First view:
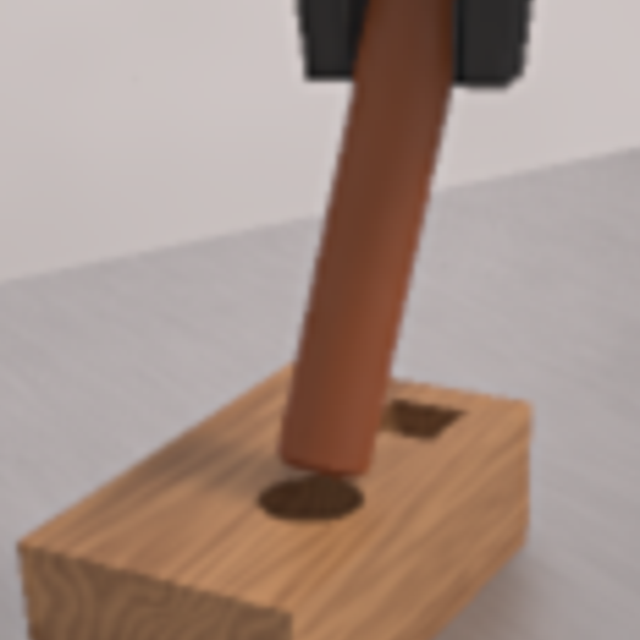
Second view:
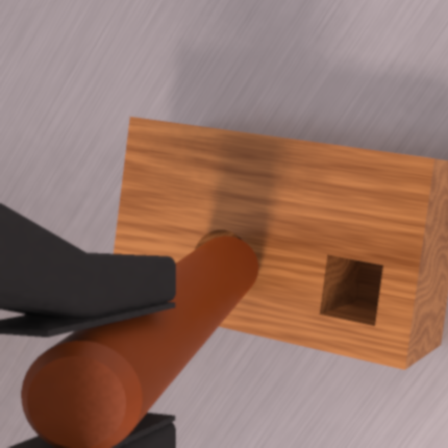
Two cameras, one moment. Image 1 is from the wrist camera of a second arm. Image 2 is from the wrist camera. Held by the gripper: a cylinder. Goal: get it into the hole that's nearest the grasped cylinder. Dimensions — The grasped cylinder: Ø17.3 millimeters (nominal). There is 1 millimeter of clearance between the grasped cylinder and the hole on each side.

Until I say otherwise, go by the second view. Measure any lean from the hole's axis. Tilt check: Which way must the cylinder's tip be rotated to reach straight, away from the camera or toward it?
The tip must be rotated 19° toward the camera.

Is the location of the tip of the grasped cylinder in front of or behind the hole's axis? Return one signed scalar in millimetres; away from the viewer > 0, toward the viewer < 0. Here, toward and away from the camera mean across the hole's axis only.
-4.6

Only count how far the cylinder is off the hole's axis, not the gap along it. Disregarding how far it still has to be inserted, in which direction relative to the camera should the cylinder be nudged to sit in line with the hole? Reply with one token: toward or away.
away
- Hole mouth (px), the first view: [311, 499]
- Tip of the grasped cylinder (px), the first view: [320, 469]
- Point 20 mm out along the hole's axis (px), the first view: [307, 396]
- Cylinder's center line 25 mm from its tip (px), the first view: [349, 334]
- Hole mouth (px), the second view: [221, 263]
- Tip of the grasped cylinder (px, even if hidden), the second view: [227, 266]
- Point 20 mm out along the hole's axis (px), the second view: [174, 271]
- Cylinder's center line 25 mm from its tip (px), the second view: [202, 288]
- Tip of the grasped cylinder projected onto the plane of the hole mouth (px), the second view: [235, 264]
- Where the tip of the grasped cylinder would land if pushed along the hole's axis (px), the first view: [321, 488]
